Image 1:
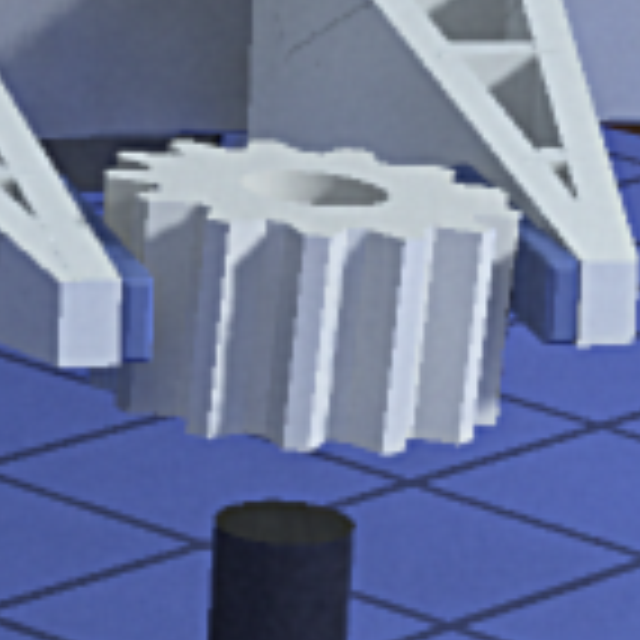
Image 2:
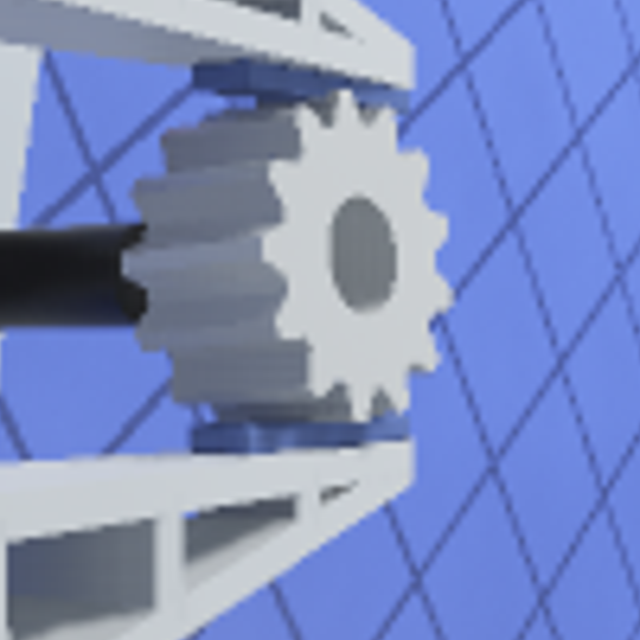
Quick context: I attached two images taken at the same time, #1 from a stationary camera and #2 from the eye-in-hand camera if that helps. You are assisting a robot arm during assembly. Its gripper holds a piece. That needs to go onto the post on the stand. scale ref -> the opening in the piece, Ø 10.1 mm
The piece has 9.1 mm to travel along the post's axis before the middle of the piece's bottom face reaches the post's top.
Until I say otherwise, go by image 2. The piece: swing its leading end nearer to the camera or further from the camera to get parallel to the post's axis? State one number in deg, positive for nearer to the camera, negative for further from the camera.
+1
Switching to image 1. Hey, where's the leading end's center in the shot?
(292, 396)
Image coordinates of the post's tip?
(284, 521)
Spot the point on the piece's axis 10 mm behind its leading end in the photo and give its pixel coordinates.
(307, 254)
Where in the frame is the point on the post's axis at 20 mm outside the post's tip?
(301, 241)
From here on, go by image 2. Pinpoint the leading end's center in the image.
(226, 270)
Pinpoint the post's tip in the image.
(146, 274)
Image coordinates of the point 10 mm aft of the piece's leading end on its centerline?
(318, 260)
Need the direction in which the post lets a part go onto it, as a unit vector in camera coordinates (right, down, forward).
[-0.90, 0.02, 0.44]
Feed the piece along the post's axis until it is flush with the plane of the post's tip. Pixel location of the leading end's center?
(147, 273)
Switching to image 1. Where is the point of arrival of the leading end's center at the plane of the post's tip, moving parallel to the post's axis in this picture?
(285, 522)
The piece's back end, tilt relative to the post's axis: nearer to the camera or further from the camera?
Further
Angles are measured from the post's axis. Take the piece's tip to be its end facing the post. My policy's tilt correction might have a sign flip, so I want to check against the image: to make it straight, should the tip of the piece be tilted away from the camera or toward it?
The tip should be tilted away from the camera.
